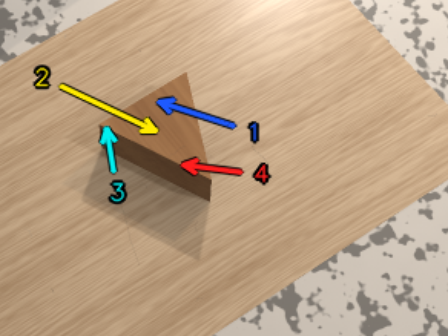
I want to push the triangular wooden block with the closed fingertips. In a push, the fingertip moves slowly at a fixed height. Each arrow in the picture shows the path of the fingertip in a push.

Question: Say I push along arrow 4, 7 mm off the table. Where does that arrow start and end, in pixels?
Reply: From [240, 172] to [183, 165]

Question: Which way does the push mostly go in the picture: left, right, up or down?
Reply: left

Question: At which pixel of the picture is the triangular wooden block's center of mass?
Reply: [165, 136]

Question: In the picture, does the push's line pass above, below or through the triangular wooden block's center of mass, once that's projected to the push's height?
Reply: Below it

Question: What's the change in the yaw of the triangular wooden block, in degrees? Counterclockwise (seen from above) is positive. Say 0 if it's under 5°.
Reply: -30
